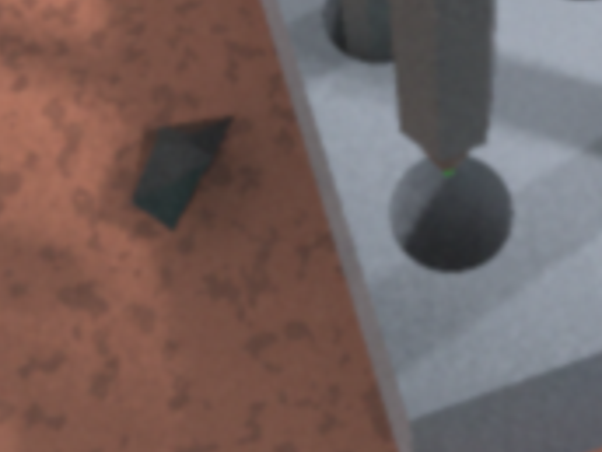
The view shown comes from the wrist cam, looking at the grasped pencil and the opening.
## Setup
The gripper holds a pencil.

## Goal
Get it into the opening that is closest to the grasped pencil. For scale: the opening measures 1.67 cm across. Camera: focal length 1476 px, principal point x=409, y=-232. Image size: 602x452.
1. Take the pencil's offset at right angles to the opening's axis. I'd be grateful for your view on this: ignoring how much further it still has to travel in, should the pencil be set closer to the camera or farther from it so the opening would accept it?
farther
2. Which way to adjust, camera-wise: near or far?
Far.
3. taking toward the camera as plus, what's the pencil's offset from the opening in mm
+7.7 mm
